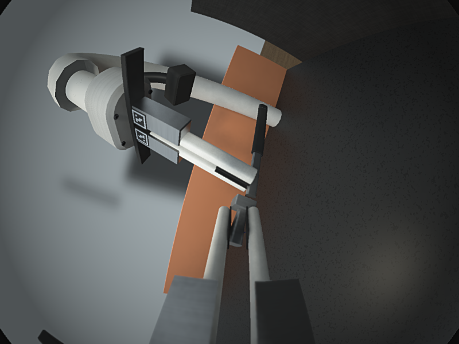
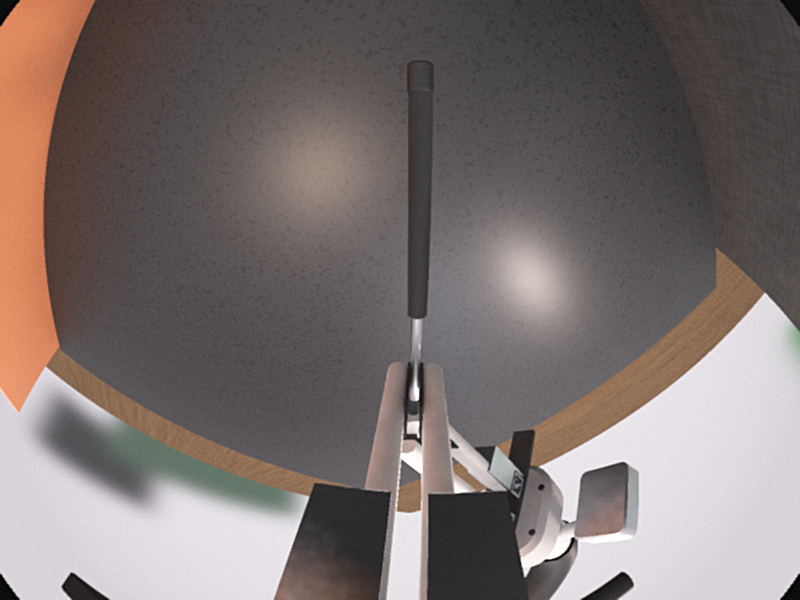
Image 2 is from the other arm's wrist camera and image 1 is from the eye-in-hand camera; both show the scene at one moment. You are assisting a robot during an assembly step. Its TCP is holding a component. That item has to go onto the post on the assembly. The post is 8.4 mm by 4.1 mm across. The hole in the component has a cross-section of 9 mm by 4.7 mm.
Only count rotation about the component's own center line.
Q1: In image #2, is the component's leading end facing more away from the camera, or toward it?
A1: toward

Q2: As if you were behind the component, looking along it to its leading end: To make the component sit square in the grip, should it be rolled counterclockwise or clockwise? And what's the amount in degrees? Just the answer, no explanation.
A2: counterclockwise, 23°

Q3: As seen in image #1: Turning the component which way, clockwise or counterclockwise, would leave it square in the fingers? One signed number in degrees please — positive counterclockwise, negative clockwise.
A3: 23

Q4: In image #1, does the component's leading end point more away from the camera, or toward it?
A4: away

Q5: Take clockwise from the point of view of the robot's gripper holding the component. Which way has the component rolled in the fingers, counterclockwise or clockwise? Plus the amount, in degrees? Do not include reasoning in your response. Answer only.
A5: clockwise, 23°
